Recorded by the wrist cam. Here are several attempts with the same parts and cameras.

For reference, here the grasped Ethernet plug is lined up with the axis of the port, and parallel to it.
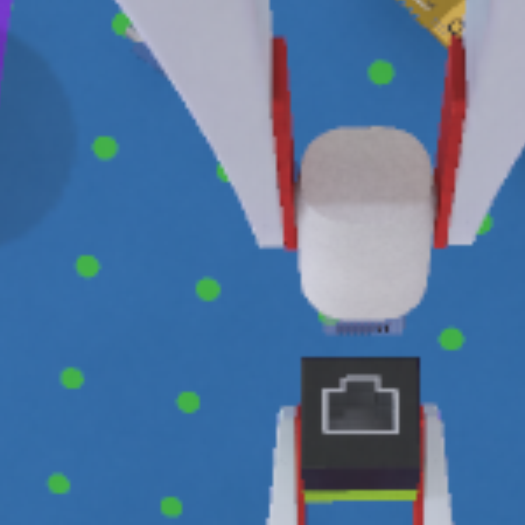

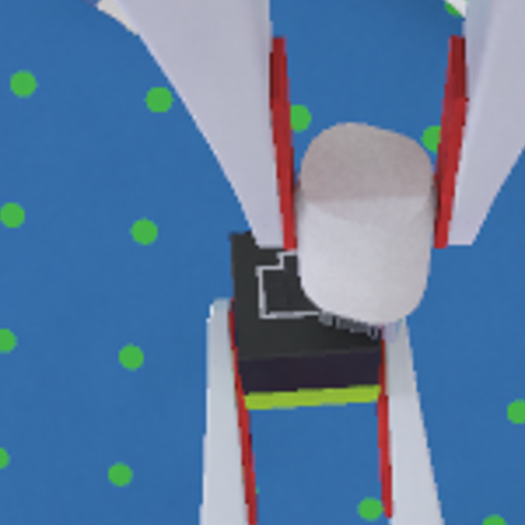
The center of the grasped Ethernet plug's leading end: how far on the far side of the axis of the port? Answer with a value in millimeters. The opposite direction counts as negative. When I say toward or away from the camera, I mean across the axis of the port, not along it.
-4.2

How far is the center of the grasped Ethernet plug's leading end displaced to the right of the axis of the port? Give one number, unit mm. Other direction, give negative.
8.6

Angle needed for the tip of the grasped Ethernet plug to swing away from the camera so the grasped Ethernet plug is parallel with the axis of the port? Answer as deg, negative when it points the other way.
0.0

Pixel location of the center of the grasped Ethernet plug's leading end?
[363, 313]

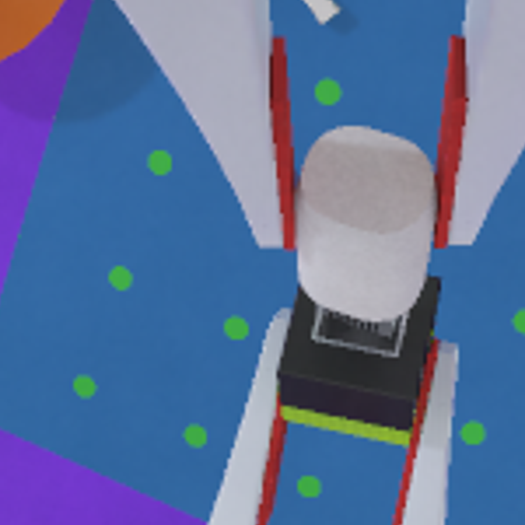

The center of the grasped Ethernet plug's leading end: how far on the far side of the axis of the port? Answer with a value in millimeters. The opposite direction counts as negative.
0.0

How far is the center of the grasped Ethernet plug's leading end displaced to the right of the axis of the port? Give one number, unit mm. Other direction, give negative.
-0.1

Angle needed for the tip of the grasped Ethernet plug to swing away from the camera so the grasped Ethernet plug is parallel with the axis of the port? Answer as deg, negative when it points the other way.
-2.3

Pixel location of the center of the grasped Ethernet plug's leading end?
[360, 305]

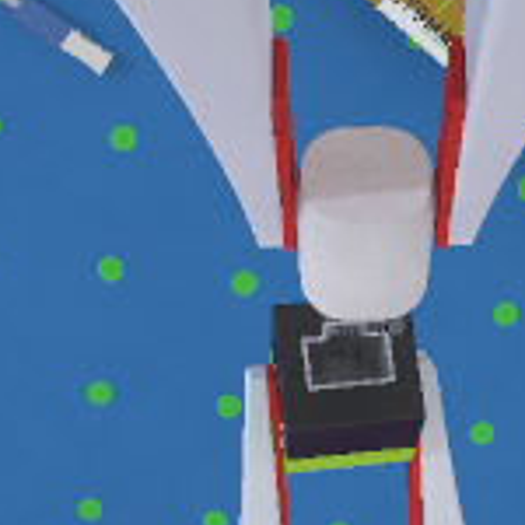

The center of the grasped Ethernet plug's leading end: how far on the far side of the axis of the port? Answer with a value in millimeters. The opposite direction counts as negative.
3.9

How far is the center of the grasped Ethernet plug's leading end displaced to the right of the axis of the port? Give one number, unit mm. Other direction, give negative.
1.0

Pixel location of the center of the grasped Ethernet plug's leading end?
[363, 313]

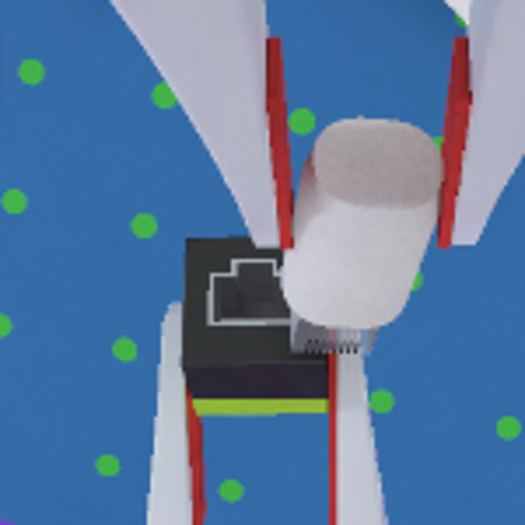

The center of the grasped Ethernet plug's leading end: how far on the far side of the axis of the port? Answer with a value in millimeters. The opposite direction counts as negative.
-7.3

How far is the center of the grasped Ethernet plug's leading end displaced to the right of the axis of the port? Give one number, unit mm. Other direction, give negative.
10.6

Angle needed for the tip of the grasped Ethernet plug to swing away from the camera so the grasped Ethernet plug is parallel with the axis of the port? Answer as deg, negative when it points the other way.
5.8

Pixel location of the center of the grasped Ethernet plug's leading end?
[329, 333]

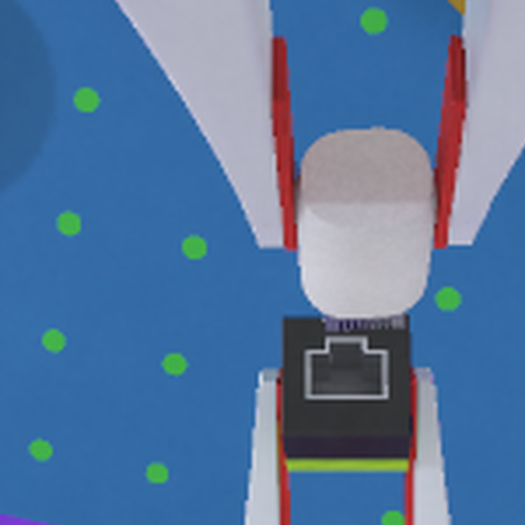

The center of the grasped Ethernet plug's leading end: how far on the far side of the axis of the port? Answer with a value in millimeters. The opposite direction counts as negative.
1.7

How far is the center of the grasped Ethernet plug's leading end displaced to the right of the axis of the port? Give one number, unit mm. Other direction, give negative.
2.5

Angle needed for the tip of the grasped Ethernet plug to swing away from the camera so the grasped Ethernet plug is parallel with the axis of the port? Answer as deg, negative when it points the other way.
0.0

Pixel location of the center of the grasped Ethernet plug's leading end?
[363, 308]

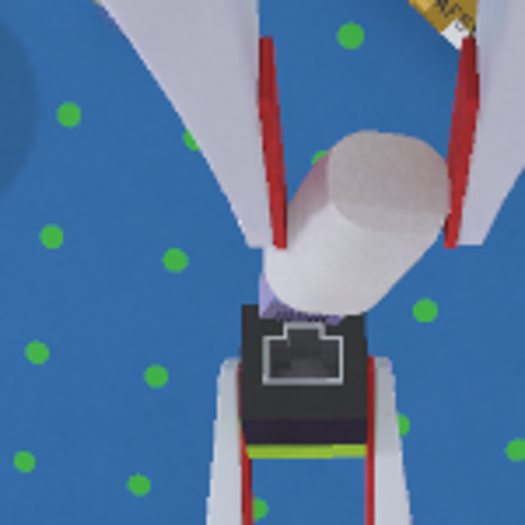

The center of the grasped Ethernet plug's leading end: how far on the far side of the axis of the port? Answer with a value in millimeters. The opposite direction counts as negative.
-2.5

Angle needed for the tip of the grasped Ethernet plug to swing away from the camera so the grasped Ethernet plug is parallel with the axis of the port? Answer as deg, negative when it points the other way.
-4.6

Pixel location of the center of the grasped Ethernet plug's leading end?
[297, 300]

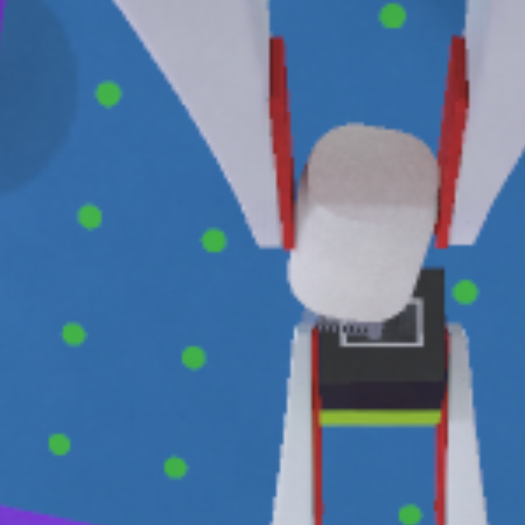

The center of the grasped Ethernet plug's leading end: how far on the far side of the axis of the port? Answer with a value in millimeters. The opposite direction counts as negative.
-9.5

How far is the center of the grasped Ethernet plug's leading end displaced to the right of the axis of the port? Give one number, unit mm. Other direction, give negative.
-6.1

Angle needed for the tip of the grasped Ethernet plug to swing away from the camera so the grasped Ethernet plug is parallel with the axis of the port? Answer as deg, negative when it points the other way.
0.3

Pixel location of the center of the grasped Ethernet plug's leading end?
[343, 313]
